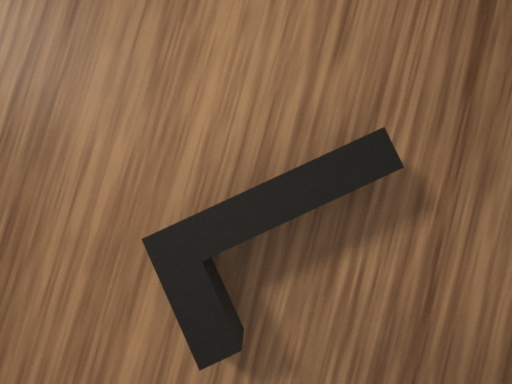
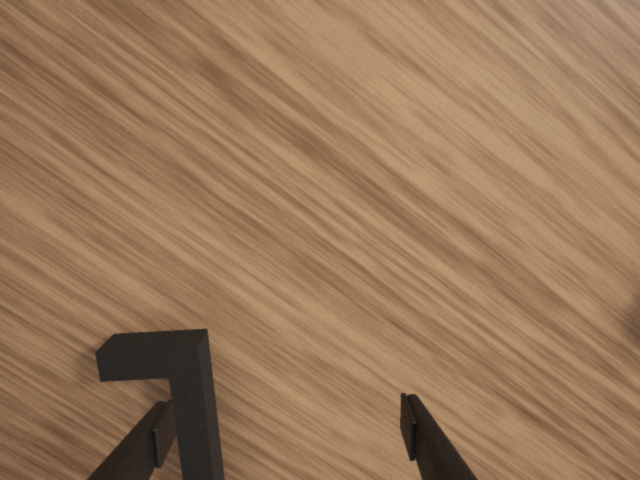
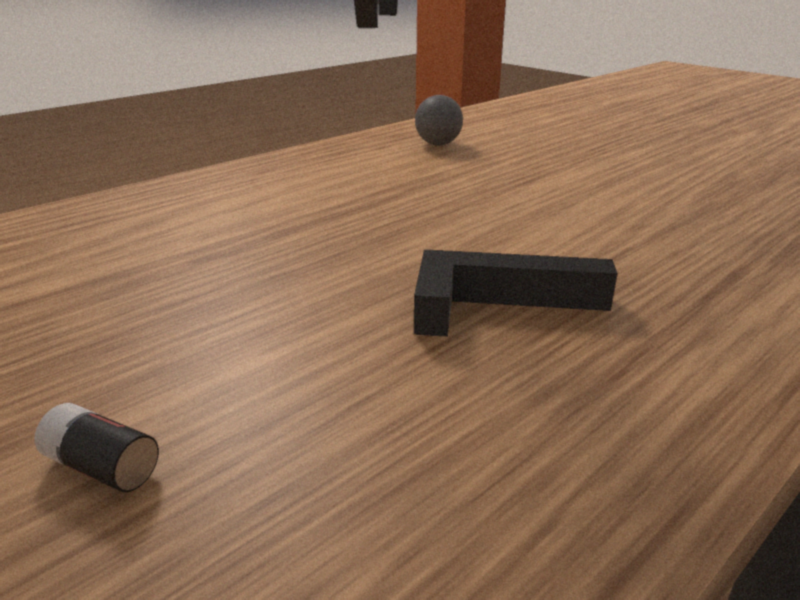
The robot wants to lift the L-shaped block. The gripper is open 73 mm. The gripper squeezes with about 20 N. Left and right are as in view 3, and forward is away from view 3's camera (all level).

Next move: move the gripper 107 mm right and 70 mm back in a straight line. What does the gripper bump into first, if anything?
Nothing
